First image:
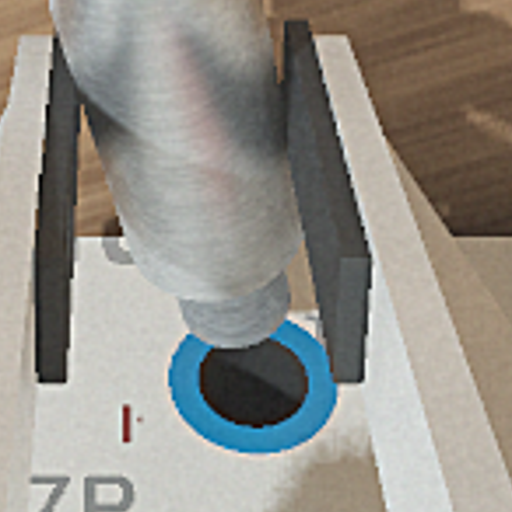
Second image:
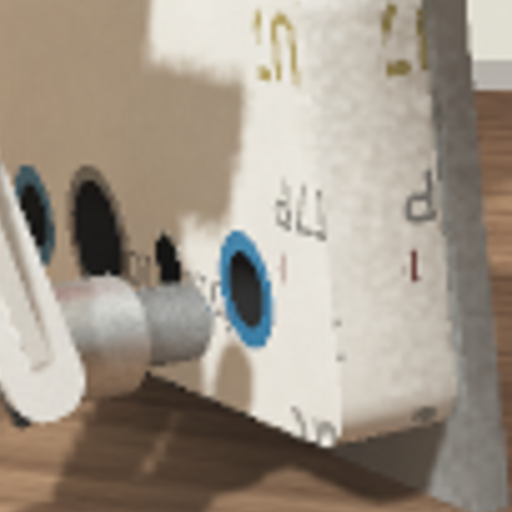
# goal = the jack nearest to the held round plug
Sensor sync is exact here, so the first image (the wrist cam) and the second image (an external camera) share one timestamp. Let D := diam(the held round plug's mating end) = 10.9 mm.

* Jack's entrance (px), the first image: (253, 380)
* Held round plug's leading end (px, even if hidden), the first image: (237, 309)
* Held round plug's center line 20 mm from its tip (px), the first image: (205, 185)
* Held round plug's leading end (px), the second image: (198, 319)
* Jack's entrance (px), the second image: (246, 290)
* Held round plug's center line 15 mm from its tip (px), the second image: (108, 335)
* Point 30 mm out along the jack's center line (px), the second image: (47, 330)
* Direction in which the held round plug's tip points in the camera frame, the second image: [0.75, -0.12, 0.66]
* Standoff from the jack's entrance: 9 mm
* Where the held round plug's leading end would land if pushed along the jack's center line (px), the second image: (253, 307)
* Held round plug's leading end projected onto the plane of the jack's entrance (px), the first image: (233, 361)

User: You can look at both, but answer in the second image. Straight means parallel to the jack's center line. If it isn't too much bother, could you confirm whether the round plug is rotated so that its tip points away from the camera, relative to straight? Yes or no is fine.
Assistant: Yes

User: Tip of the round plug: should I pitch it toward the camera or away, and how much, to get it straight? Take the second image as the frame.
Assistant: Toward, 12.0°

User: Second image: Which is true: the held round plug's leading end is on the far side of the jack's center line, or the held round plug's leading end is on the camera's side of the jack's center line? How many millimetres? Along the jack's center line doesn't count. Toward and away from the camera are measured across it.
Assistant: 1 mm to the camera's side

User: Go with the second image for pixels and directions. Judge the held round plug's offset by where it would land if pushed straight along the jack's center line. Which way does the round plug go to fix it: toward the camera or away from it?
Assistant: Away from the camera, 1 mm.

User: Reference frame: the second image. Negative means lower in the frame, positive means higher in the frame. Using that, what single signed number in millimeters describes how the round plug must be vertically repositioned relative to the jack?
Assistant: +3 mm

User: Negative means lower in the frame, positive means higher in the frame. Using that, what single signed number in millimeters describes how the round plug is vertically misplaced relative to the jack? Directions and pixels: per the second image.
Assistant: -3 mm
